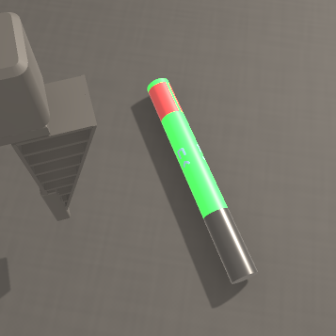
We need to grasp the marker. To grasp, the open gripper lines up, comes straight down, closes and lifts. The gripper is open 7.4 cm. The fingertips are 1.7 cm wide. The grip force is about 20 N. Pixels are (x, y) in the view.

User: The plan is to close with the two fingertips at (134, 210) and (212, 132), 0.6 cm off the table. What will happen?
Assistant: It's held firmly, and lifts cleanly.
